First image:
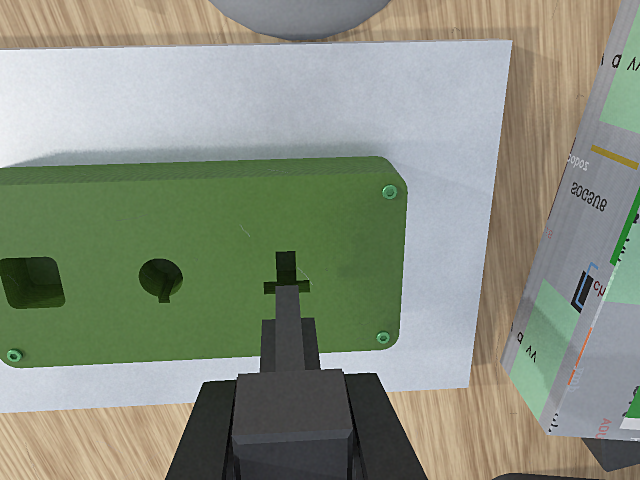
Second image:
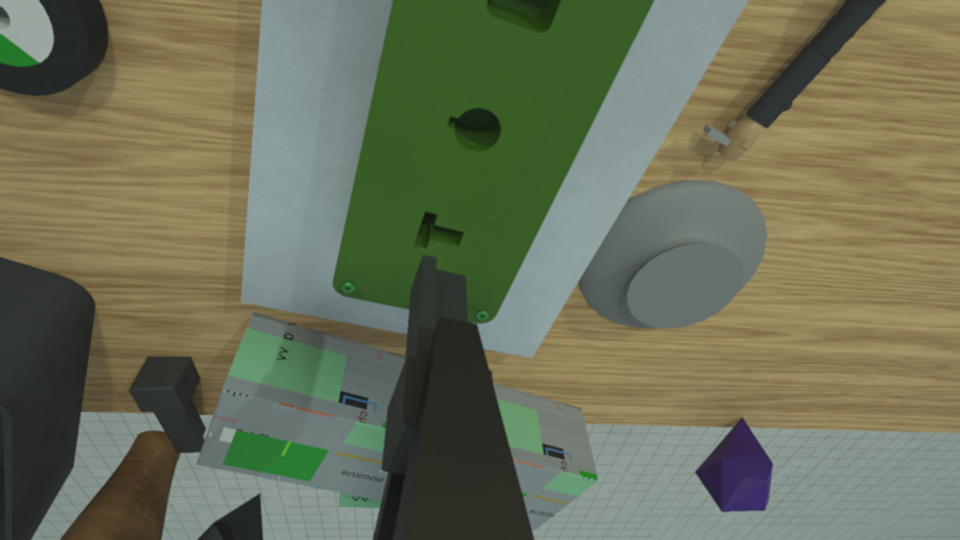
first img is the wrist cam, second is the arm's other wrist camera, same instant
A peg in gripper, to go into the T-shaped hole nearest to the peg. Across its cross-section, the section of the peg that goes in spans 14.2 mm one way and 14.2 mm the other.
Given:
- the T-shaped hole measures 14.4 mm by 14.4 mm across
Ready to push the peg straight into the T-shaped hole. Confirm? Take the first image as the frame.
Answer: Yes. It's lined up and straight, so slide it straight in.
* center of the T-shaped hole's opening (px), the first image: (286, 272)
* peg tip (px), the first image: (287, 307)
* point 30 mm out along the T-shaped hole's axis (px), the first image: (288, 325)
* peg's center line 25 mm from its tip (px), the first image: (290, 363)
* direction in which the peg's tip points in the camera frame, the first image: [-0.06, -0.40, 0.91]
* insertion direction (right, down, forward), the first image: [-0.06, -0.40, 0.91]
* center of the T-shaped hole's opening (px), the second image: (440, 234)
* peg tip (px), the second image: (439, 276)
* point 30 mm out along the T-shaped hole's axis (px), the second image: (439, 296)
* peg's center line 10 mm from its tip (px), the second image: (439, 299)
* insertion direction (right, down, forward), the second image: [-0.05, -0.64, 0.76]
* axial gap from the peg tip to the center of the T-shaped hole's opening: 20.9 mm
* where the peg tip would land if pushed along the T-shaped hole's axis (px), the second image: (440, 234)
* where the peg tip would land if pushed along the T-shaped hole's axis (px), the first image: (286, 272)
